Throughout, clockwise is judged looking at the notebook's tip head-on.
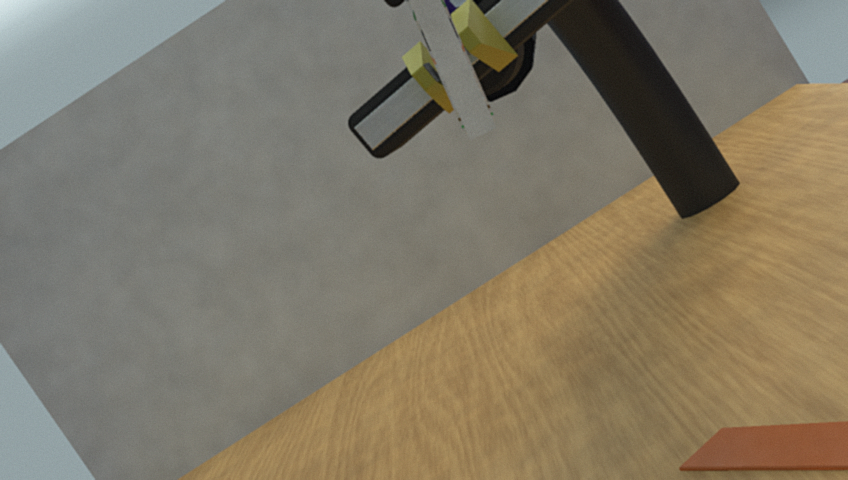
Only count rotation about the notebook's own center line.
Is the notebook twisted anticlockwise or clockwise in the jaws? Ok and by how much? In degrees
clockwise, 16°
